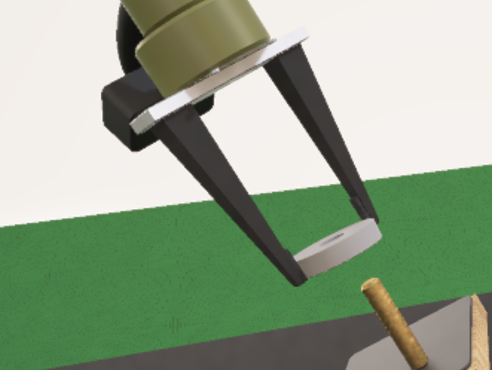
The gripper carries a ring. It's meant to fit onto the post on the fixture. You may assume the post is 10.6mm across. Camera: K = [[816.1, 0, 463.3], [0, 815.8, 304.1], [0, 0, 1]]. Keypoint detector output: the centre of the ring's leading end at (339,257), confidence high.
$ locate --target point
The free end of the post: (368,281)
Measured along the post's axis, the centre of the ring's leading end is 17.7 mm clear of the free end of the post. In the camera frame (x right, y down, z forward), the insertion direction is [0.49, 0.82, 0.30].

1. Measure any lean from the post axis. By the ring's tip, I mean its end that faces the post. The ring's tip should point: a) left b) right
b
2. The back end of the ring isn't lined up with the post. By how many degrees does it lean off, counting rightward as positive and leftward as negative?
+4°
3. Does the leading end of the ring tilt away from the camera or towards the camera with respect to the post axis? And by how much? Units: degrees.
3 degrees towards
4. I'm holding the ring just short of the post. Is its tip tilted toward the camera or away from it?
Toward the camera.
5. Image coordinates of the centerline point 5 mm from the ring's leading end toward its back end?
(335,248)
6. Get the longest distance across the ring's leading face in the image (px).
95
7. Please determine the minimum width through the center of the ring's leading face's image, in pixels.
12
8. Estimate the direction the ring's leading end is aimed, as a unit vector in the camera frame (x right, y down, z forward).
[0.43, 0.87, 0.25]
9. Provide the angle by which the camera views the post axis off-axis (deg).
77
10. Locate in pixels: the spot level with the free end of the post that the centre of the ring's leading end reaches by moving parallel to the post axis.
(358,286)
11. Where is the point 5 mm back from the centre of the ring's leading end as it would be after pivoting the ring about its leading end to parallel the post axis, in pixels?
(334,249)
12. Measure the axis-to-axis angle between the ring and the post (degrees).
5
